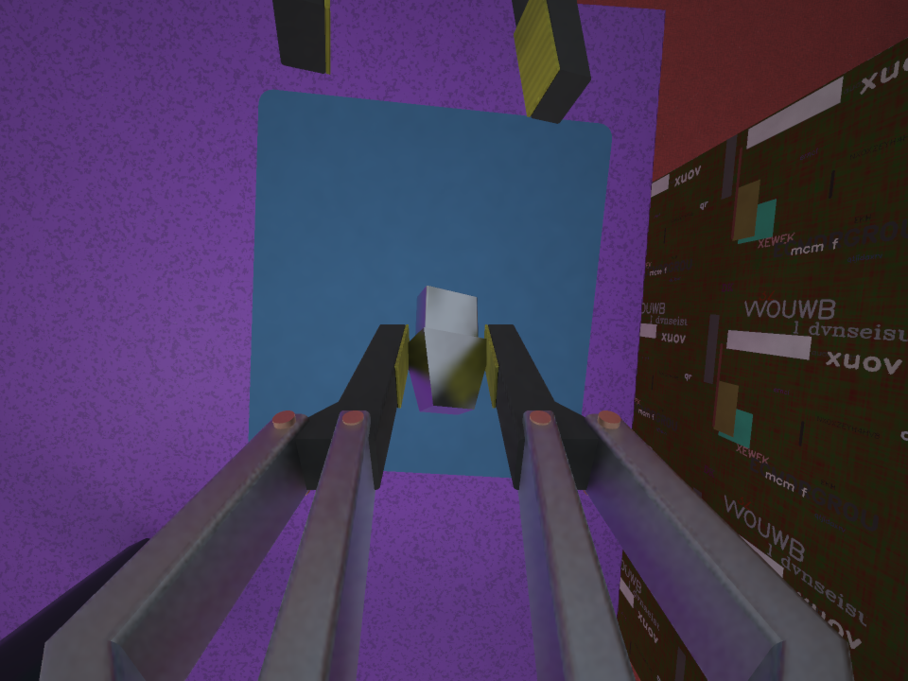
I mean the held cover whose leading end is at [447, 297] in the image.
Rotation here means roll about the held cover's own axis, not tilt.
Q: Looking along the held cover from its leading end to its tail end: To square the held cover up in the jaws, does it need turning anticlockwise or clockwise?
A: clockwise
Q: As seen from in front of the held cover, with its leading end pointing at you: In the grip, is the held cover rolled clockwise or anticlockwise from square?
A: anticlockwise
